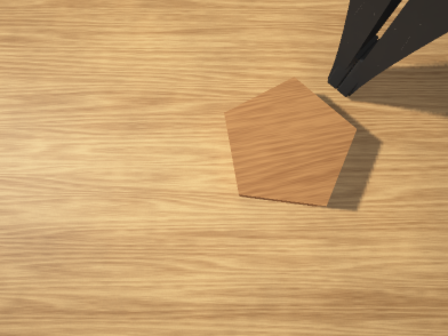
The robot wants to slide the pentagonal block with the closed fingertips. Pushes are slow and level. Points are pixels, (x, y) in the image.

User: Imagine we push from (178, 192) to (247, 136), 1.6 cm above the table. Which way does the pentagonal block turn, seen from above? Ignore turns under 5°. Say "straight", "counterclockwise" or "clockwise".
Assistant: clockwise
